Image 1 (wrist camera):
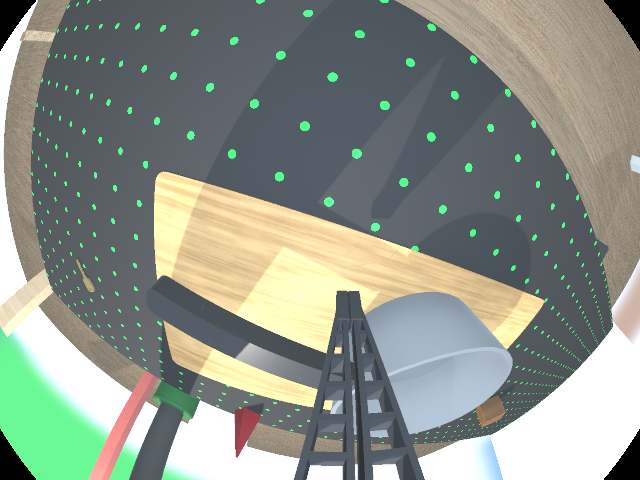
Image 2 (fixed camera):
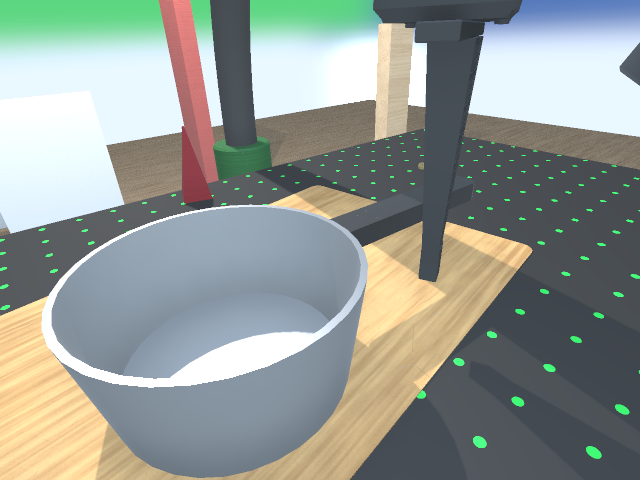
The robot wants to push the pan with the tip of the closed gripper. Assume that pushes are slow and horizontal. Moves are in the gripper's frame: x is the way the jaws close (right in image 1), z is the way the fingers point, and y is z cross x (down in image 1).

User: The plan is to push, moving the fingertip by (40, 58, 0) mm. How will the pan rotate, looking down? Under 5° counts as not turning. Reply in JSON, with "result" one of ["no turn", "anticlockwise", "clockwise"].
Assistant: {"result": "no turn"}
